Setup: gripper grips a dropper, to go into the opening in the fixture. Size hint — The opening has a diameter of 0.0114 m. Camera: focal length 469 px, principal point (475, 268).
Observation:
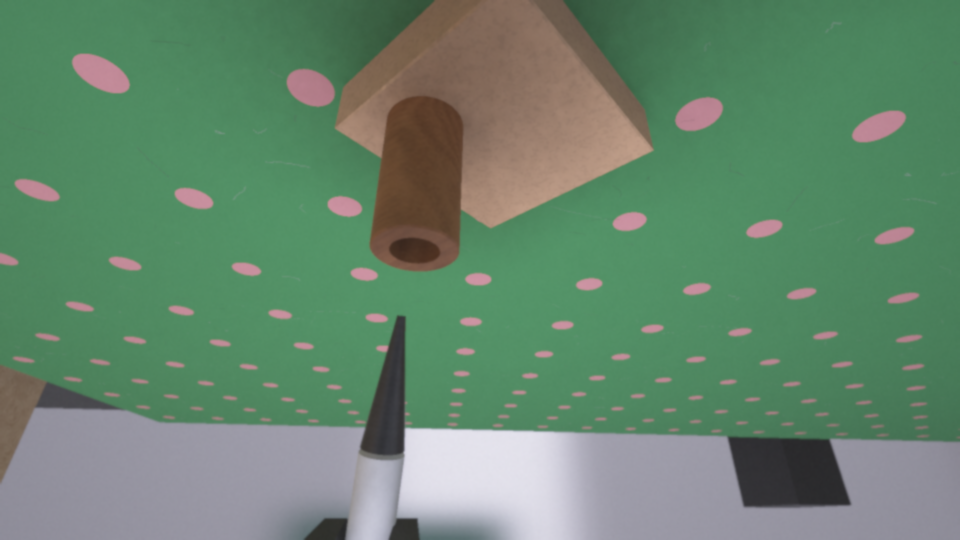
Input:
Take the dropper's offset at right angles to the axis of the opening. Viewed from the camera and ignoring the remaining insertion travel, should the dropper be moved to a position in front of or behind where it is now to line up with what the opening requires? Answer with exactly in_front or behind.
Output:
in_front

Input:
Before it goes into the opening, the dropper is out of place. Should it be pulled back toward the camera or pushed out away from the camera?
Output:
Pulled back

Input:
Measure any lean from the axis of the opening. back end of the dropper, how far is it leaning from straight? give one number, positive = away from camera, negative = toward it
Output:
+23°

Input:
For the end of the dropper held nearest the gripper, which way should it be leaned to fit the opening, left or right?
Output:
right

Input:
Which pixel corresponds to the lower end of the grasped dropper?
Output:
(401, 315)

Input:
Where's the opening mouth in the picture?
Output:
(414, 251)

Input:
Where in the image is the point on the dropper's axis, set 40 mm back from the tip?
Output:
(375, 500)

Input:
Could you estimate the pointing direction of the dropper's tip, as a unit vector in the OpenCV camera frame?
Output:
[0.12, -0.99, 0.11]

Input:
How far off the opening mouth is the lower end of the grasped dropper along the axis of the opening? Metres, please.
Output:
0.0121 m

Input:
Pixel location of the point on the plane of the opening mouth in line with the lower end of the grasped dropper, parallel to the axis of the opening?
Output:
(405, 268)
